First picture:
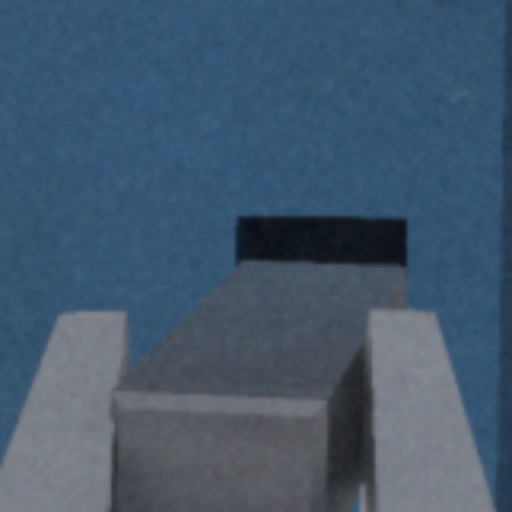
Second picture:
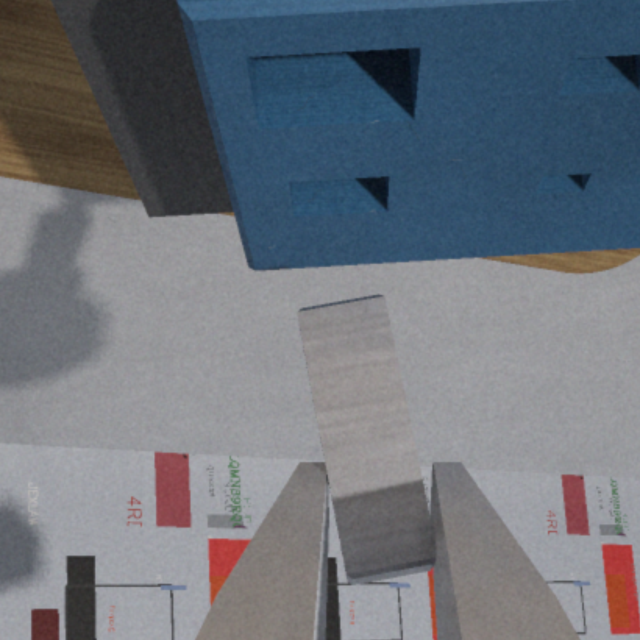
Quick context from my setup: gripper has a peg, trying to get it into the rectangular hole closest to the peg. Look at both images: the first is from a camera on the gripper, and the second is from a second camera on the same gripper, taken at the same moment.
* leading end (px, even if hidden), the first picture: [324, 324]
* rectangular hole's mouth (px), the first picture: [320, 283]
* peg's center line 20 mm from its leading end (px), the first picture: [271, 399]
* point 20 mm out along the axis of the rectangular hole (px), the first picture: [309, 343]
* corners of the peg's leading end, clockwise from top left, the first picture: [253, 268], [399, 274], [397, 380], [249, 374]
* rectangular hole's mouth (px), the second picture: [339, 197]
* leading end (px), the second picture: [340, 311]
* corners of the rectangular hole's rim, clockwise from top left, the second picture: [288, 182], [389, 176], [387, 211], [293, 216]
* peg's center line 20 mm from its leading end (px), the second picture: [368, 452]
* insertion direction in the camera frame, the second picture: [-0.06, -0.98, 0.18]
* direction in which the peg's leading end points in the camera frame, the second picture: [-0.19, -0.96, 0.18]
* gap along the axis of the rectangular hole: 16 mm
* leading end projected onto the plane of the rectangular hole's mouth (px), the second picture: [333, 199]
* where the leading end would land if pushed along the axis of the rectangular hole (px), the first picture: [332, 277]
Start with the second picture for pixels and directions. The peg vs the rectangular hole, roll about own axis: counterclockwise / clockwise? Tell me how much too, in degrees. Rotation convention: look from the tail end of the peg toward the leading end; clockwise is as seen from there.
0°
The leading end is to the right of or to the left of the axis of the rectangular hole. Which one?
left
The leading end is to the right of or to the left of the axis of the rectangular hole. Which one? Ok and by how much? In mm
1 mm left
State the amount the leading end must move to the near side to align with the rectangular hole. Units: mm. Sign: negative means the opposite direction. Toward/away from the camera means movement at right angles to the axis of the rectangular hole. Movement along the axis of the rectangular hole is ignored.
0
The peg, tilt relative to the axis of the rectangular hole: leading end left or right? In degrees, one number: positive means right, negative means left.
-7
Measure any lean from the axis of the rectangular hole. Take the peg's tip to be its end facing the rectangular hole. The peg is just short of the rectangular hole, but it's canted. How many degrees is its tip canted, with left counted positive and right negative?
+7°
